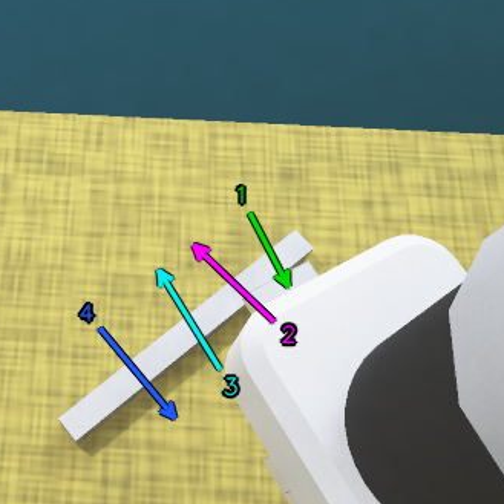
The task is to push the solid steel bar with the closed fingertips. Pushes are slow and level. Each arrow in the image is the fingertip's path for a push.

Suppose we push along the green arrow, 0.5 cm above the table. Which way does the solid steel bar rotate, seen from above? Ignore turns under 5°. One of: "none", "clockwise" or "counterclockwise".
clockwise
